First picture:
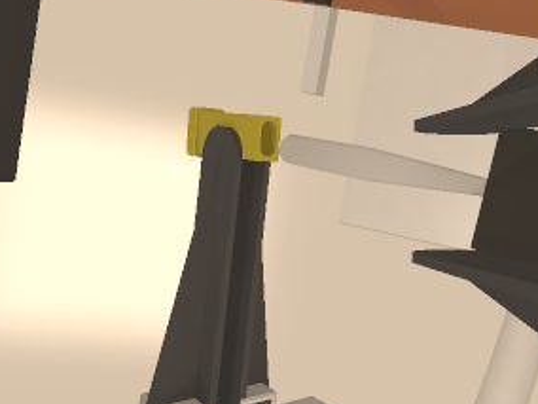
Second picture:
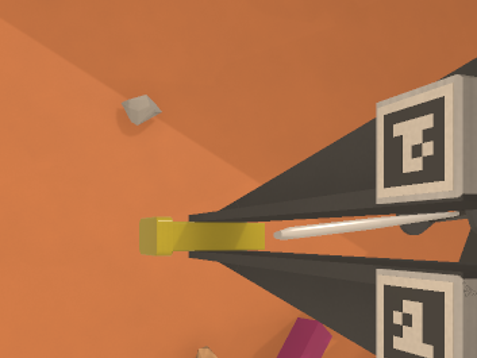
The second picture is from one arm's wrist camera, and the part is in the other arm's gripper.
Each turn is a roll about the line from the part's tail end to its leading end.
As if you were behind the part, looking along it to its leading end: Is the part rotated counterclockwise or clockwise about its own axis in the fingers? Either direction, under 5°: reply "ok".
Clockwise
